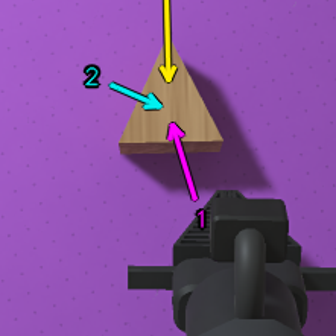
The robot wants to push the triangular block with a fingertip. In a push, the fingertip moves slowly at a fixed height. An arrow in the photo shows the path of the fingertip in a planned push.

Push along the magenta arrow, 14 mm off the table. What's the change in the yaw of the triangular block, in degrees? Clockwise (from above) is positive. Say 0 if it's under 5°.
0

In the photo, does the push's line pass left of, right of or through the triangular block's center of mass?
Through it

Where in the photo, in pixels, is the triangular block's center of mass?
(169, 112)
